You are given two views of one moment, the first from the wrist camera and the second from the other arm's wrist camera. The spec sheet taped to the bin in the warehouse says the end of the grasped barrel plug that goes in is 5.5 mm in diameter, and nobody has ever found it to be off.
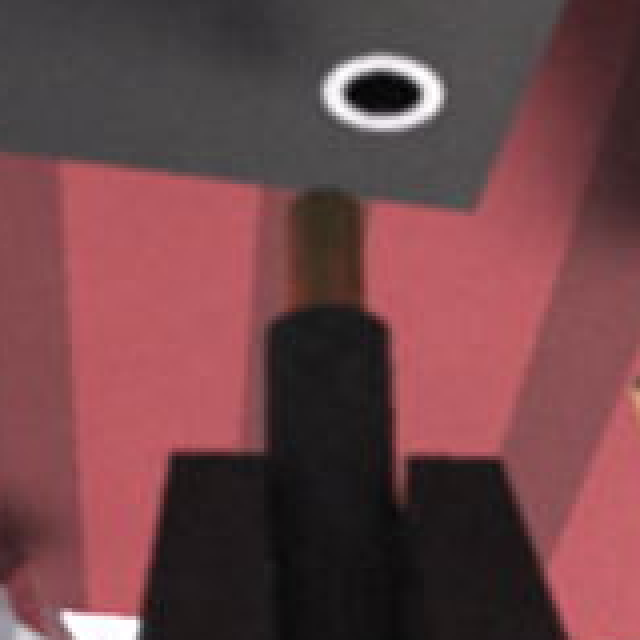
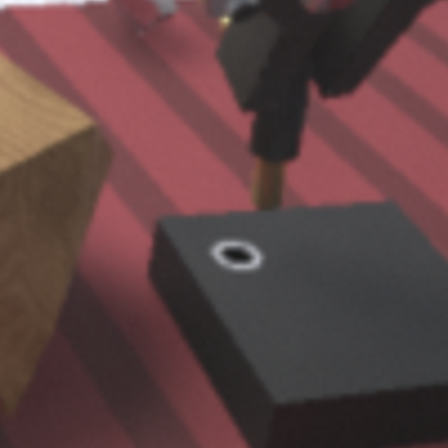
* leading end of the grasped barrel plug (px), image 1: [324, 202]
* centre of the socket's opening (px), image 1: [382, 93]
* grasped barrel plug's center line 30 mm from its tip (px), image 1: [333, 599]
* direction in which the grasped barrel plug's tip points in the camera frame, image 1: [0.02, -0.83, 0.56]
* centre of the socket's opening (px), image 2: [237, 255]
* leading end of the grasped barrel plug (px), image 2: [265, 204]
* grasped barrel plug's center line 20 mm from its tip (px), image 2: [281, 102]
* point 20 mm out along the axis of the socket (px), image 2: [257, 156]
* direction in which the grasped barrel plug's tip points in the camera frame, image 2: [-0.06, 0.83, 0.56]
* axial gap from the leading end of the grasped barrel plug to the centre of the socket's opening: 9.7 mm
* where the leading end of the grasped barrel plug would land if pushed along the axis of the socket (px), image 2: [255, 251]
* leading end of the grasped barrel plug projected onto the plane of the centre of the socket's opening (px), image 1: [329, 92]

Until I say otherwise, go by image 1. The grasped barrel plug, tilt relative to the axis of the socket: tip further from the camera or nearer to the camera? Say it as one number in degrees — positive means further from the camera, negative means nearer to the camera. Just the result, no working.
0

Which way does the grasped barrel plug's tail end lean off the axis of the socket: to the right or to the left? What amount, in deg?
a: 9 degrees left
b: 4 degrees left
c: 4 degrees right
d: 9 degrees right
c

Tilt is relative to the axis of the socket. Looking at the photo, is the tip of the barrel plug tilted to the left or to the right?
To the left.

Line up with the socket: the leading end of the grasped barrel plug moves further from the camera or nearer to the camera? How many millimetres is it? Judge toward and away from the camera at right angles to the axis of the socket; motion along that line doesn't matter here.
nearer, 0.1 mm

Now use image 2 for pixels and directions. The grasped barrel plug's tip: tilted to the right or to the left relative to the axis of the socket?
right

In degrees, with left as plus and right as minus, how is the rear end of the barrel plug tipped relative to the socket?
+3°
